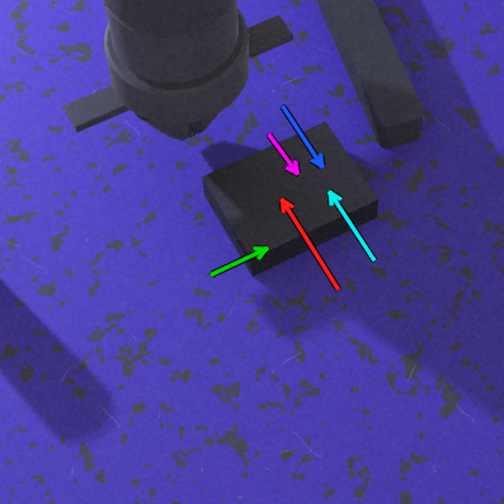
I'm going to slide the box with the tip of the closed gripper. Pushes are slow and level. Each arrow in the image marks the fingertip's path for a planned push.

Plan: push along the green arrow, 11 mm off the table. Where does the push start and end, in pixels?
From (212, 274) to (266, 248)

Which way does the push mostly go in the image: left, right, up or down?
right

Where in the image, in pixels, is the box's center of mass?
(289, 197)

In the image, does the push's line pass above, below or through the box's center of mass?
Below it

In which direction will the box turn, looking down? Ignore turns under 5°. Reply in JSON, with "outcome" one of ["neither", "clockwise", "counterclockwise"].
{"outcome": "counterclockwise"}
